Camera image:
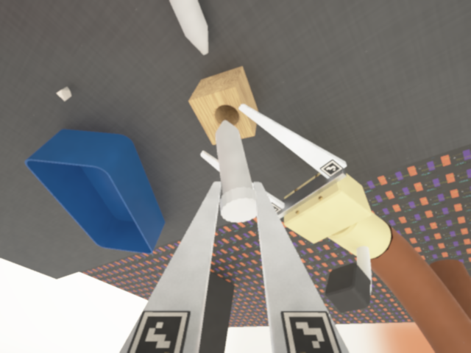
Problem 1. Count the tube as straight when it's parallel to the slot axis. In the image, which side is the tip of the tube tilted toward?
Left

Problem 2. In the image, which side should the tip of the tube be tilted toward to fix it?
Right
